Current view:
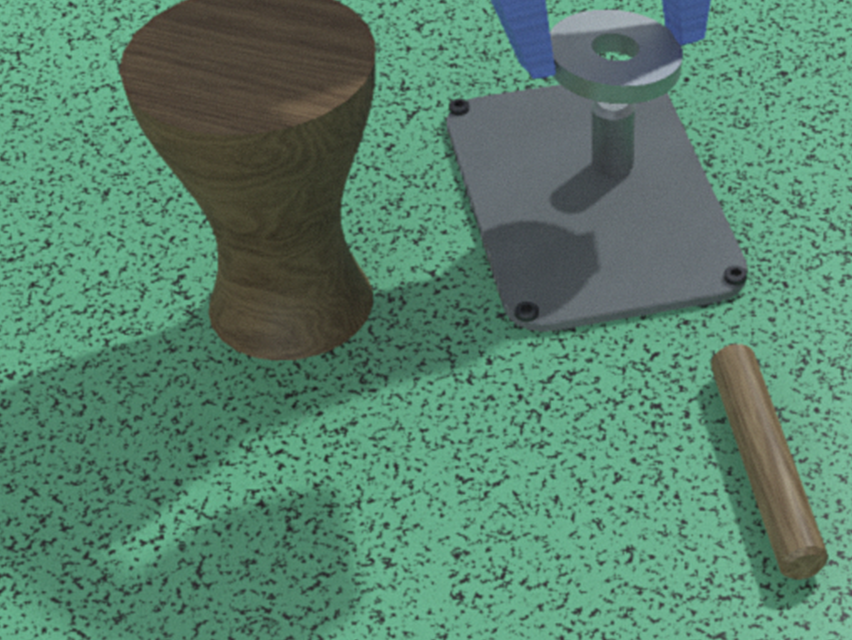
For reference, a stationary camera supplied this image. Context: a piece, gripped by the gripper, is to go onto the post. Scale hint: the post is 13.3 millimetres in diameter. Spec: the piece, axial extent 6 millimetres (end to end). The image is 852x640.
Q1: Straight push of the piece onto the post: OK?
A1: Not yet. Tilt the piece's top 5° left and 2° closer to the camera, pivoting on its bottom. Shift the piece 13.5 mm farther from the camera. Then push it straight on.

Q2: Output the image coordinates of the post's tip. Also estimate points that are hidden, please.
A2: [613, 100]

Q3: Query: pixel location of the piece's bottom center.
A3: [613, 65]

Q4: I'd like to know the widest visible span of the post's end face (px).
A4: 31

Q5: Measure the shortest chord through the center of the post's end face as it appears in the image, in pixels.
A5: 19

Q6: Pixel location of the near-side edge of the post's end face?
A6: [613, 110]

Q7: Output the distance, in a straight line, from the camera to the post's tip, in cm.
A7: 53.6 cm

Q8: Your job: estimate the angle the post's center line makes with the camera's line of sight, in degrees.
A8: 53

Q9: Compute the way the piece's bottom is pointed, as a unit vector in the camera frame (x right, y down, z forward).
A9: [-0.10, 0.71, 0.70]

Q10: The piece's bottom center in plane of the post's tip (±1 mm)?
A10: No

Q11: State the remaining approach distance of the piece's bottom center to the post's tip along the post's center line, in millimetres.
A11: 22.6 mm

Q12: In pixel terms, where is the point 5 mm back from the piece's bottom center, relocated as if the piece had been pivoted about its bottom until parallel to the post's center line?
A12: [613, 50]

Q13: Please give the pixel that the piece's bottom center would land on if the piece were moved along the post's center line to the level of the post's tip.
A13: [612, 128]
